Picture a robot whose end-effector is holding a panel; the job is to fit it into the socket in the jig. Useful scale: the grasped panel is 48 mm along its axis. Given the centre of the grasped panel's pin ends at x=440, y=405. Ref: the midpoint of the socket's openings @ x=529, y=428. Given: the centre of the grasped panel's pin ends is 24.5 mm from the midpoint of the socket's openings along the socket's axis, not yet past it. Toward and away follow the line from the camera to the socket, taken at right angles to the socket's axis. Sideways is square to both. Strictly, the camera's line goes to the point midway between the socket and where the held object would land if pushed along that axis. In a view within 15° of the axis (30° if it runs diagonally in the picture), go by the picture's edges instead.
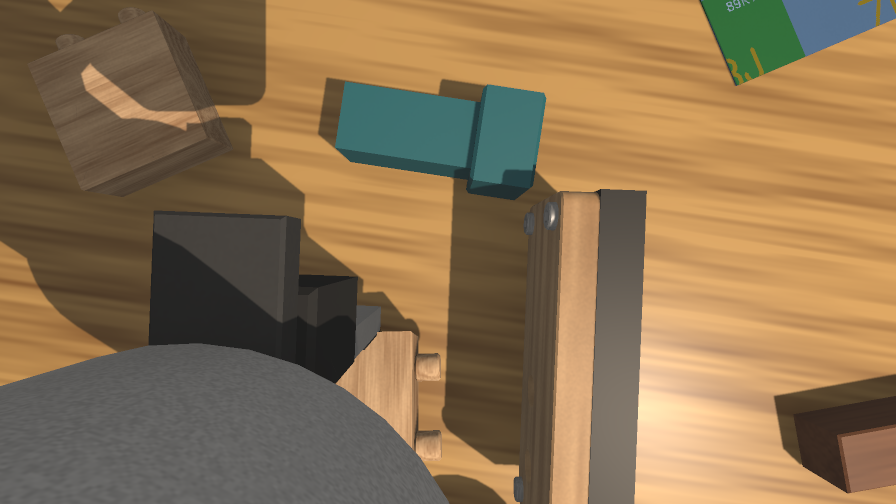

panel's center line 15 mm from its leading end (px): x=387, y=406
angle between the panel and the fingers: 92°
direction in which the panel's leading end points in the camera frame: [1.00, -0.03, -0.04]
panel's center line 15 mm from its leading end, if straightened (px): x=387, y=402
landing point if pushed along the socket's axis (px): x=528, y=408

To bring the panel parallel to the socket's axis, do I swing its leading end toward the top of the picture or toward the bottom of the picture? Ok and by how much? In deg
3° down

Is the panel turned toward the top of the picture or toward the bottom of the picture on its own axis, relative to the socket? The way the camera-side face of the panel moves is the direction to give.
up

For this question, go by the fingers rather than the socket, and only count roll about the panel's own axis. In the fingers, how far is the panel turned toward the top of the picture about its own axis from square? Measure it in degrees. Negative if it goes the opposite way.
+16

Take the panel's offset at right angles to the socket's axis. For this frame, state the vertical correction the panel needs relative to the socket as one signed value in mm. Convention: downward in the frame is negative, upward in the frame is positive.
-5.1 mm

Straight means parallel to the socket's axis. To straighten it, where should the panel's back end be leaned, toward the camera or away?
It should be leaned toward the camera.

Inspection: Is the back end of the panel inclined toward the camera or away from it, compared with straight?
The back end is inclined 4° away from the camera.
